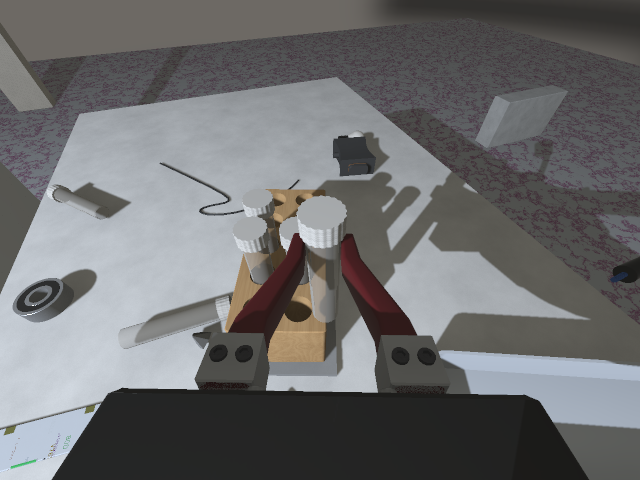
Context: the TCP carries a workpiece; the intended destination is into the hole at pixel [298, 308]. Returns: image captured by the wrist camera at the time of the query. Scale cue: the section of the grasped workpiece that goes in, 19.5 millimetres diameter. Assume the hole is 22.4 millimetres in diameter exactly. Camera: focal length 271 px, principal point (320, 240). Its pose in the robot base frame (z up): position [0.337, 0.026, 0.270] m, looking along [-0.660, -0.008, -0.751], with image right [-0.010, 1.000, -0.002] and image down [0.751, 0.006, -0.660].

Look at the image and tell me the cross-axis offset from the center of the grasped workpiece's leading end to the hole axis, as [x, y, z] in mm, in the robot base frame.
[-3.7, -21.3, 0.0]
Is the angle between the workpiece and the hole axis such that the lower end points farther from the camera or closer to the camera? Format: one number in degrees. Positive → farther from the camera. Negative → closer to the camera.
0
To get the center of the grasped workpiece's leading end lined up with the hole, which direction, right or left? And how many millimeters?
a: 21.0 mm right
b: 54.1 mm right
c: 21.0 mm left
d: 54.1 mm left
c
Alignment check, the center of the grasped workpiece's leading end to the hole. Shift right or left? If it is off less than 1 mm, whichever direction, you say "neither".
Left
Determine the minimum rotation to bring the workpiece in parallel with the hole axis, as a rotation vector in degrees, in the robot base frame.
[-2, 0, 0]
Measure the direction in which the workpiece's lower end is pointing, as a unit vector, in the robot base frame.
[0.00, 0.03, -1.00]
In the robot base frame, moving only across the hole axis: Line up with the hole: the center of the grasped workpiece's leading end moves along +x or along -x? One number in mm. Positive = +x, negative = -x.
-3.7
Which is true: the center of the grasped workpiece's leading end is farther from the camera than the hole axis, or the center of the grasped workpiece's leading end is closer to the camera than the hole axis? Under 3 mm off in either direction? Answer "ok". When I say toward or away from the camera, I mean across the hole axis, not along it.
Closer
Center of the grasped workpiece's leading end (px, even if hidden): (325, 311)
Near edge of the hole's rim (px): (298, 322)
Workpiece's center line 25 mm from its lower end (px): (324, 294)
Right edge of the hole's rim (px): (312, 307)
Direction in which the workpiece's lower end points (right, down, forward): [0.03, 0.66, 0.75]
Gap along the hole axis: 3.7 mm
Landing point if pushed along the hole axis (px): (325, 313)
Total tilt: 2°
